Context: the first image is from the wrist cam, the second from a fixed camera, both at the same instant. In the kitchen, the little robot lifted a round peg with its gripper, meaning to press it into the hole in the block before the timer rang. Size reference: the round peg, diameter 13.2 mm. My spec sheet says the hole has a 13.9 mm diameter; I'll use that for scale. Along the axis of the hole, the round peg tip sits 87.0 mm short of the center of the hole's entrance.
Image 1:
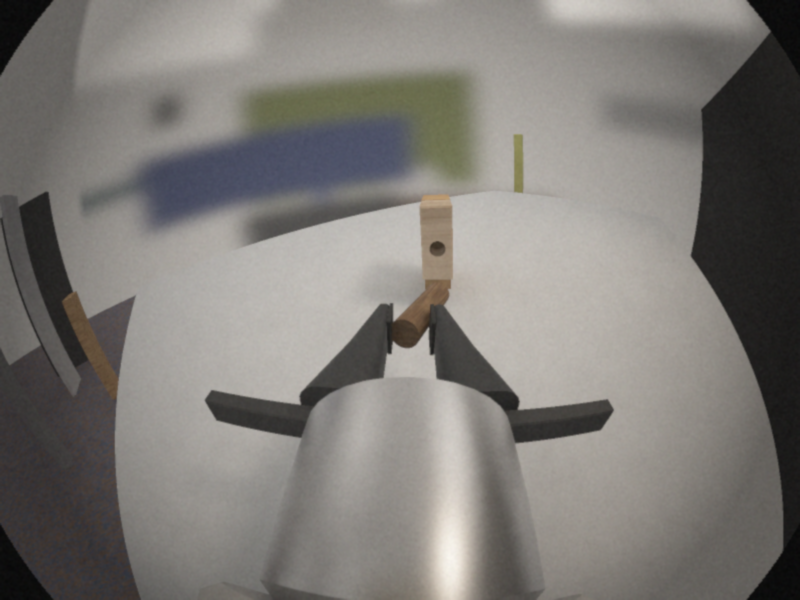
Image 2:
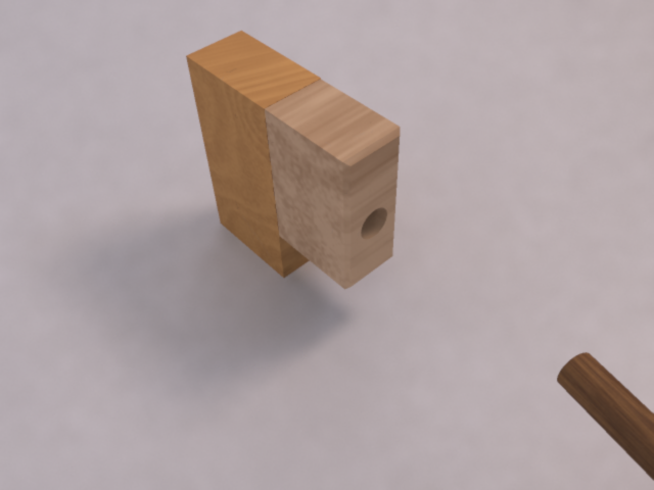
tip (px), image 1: (438, 293)
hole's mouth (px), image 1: (437, 249)
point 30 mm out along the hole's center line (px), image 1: (437, 260)
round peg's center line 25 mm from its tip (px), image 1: (424, 309)
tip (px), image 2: (574, 368)
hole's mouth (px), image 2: (374, 223)
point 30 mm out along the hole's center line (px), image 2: (434, 267)
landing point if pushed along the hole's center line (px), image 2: (375, 224)
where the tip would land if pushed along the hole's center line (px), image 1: (438, 249)

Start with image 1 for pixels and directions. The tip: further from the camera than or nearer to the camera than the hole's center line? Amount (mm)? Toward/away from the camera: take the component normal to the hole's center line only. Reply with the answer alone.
0.8 mm further

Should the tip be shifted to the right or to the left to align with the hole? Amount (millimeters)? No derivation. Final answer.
0.5 mm left

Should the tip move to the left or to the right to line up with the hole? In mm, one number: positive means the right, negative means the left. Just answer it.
-0.5

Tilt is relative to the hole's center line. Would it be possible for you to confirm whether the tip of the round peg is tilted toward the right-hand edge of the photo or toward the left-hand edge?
It is tilted toward the right-hand edge.

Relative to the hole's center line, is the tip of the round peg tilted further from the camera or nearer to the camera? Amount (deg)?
6° further

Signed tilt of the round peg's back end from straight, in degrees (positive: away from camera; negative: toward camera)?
-6°
